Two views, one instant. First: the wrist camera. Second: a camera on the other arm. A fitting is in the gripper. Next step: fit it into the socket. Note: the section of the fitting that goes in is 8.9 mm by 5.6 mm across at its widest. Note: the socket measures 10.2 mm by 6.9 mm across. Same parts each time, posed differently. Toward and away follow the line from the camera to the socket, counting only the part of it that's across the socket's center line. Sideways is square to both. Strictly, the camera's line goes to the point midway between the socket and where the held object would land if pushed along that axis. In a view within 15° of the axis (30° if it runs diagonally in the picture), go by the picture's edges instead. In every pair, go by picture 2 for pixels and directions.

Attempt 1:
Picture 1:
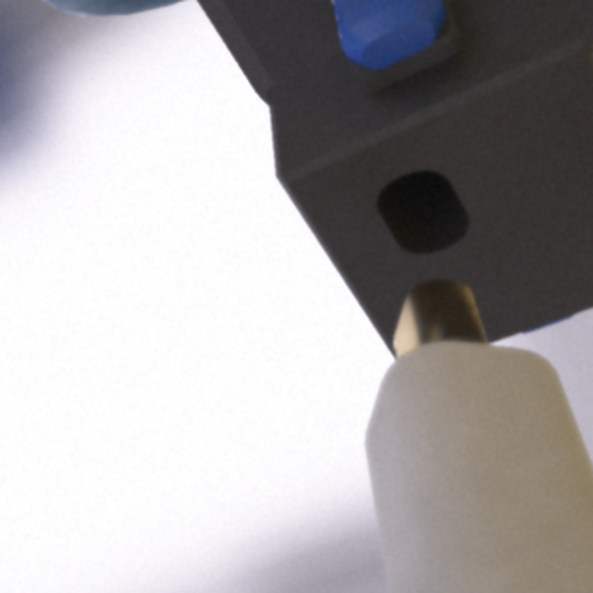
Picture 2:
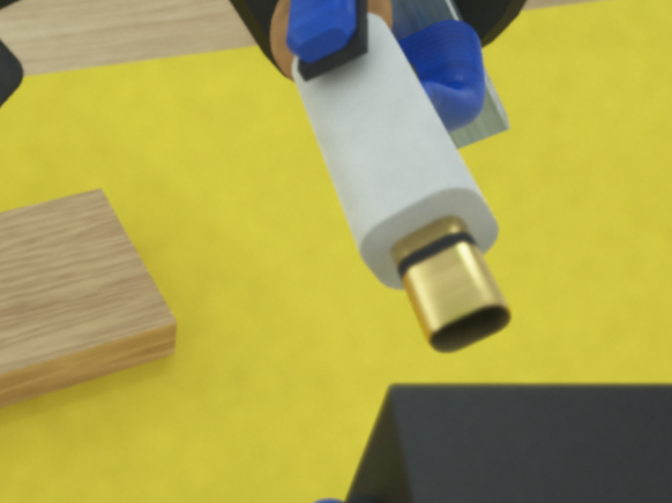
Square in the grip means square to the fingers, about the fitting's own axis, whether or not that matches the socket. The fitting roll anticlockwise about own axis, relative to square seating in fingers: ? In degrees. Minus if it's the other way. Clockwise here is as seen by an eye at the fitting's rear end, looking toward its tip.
-2.3

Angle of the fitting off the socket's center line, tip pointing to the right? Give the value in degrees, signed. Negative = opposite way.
6.2

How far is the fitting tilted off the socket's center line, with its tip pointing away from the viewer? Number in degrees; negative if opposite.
-0.5

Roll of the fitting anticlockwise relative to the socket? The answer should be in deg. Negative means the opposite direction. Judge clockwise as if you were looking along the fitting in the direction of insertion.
-36.5

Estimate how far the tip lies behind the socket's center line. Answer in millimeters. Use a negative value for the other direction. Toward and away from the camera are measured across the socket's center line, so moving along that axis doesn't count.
-0.7
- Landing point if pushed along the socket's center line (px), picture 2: [499, 427]

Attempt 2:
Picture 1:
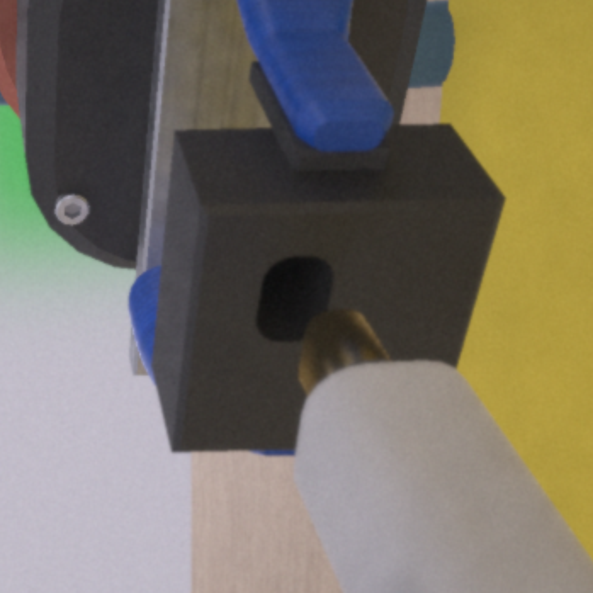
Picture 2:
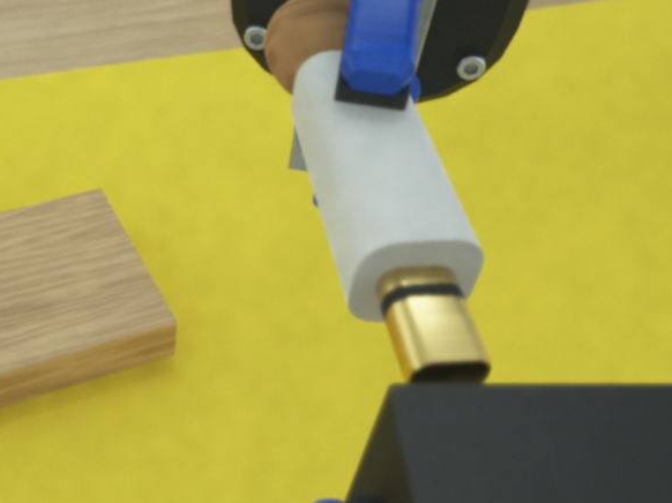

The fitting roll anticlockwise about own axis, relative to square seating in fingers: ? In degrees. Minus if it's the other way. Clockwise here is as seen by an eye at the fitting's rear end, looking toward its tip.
0.1

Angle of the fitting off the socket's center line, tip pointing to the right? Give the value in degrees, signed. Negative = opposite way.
4.3

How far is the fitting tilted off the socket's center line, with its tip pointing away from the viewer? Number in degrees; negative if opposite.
-0.3

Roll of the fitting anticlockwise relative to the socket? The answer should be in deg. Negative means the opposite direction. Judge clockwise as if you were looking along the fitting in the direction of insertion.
0.4

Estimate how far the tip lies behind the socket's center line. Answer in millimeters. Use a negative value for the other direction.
1.4
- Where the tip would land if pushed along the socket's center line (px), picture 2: [467, 444]

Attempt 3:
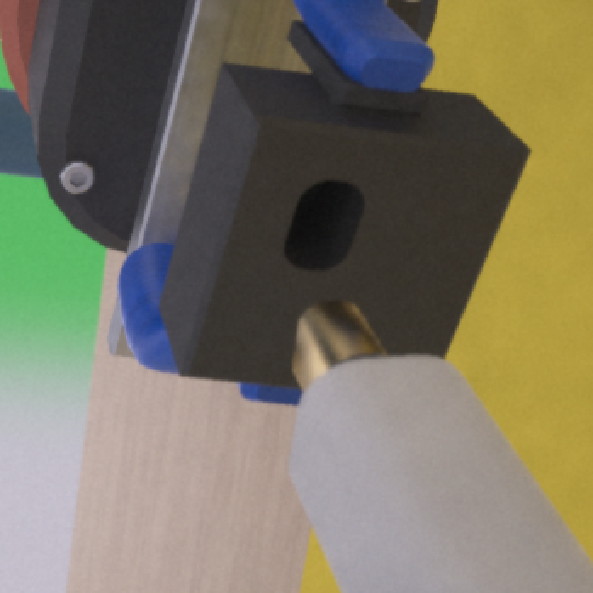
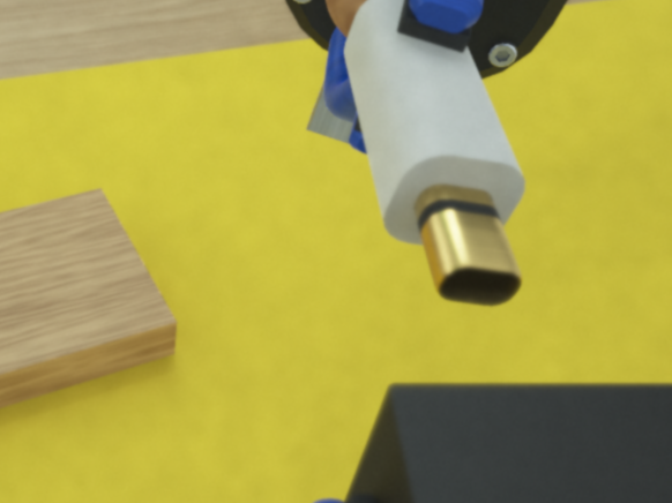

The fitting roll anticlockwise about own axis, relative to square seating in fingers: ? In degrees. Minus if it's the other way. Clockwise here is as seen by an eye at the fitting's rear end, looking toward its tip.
-0.1

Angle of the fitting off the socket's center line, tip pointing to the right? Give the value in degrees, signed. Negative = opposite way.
-0.2

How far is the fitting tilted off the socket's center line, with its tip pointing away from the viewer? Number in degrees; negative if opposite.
-3.7

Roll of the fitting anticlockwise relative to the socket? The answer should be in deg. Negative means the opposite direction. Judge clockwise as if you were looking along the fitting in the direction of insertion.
9.3

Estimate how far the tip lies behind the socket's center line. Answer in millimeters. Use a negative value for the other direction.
-1.3
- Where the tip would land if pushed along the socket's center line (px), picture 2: [523, 419]
